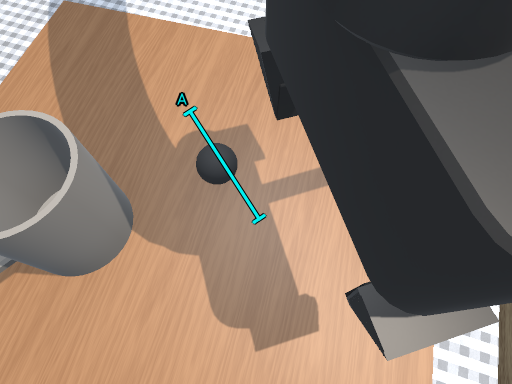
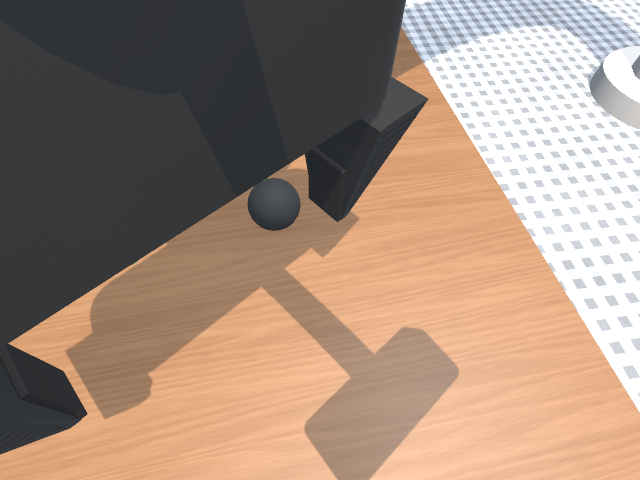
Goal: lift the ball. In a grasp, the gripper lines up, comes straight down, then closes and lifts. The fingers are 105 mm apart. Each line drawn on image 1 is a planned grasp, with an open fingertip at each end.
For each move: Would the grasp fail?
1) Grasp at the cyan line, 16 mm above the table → No.
